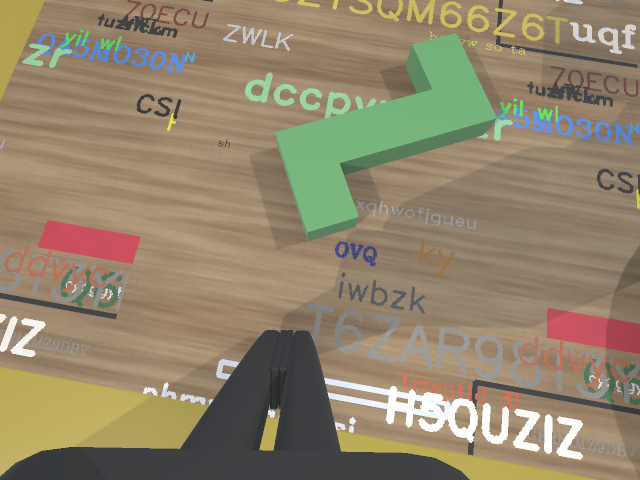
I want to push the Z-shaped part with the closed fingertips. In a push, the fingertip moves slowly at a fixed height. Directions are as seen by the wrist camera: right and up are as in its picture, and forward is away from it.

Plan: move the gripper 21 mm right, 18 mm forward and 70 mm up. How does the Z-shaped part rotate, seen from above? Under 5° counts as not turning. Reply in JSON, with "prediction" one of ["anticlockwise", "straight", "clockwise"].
{"prediction": "clockwise"}

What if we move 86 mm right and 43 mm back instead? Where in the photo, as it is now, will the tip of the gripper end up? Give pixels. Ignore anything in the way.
[615, 394]

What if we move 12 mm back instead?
[283, 355]

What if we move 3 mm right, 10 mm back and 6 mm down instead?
[291, 372]

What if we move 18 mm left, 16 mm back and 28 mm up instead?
[227, 273]
